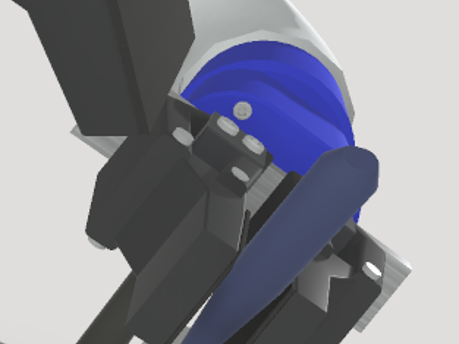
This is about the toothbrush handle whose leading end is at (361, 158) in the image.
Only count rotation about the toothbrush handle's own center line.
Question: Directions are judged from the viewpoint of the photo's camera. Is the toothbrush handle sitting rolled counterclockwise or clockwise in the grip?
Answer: counterclockwise
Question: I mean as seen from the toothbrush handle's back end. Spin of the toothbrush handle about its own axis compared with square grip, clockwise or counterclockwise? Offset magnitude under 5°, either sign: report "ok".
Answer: clockwise
